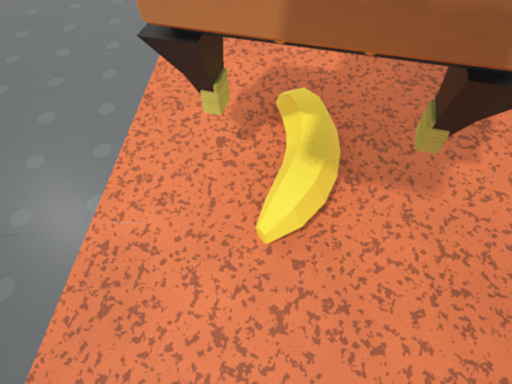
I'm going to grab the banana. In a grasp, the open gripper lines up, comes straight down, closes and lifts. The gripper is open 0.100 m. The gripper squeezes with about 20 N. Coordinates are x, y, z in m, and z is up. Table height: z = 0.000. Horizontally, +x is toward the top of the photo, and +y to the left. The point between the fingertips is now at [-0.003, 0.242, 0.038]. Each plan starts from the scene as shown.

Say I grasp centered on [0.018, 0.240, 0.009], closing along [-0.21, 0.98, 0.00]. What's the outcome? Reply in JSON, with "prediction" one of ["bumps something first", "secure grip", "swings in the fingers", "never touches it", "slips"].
{"prediction": "secure grip"}

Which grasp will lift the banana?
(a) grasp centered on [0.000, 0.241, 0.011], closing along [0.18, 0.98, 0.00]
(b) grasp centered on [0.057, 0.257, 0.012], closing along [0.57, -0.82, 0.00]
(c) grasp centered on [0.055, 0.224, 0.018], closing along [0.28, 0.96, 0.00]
(a)

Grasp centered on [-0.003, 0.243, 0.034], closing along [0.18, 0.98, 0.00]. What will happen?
The fingers miss it, and close on air.

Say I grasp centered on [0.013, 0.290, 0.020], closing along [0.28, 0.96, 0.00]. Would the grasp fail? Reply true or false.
true
